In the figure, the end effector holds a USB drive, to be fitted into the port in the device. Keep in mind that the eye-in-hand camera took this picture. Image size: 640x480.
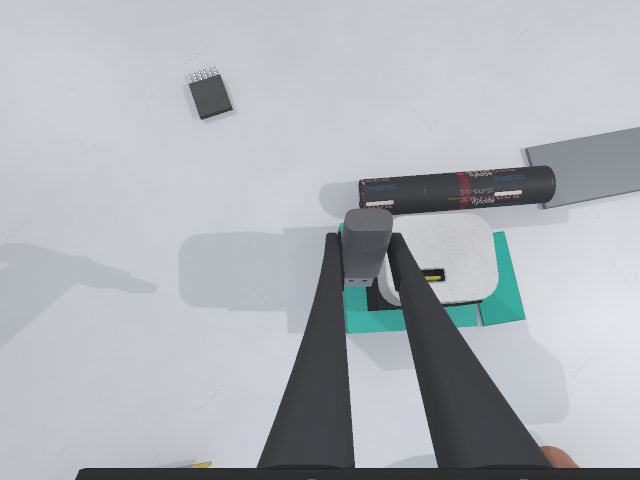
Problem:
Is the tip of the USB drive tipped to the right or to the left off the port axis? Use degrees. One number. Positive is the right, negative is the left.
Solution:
1.4
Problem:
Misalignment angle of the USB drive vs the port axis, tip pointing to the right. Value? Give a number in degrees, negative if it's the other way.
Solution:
1.4
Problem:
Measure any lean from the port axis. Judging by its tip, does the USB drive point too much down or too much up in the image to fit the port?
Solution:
down
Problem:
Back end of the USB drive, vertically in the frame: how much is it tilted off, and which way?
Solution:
18.2°, up
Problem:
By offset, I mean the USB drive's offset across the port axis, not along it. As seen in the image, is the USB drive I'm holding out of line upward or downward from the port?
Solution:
downward
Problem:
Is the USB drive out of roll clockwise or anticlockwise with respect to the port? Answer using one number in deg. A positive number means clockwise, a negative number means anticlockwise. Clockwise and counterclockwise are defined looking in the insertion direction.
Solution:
3.5
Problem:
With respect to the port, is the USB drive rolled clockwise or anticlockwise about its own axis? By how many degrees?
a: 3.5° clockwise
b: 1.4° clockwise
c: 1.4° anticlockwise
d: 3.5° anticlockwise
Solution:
a
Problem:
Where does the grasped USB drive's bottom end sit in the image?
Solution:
(356,281)
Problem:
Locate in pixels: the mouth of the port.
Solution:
(429,275)
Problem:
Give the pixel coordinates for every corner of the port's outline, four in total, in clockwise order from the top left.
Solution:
(413,270), (443,268), (445,281), (415,282)
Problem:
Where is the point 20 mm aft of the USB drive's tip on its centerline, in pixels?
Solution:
(361,259)
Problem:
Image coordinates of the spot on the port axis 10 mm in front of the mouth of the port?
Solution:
(436,272)
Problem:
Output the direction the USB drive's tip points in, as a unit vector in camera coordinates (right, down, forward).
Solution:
[0.00, 0.48, 0.88]
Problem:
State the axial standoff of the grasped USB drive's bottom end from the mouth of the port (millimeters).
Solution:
2 mm
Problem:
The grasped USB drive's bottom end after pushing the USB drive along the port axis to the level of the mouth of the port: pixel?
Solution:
(355,282)
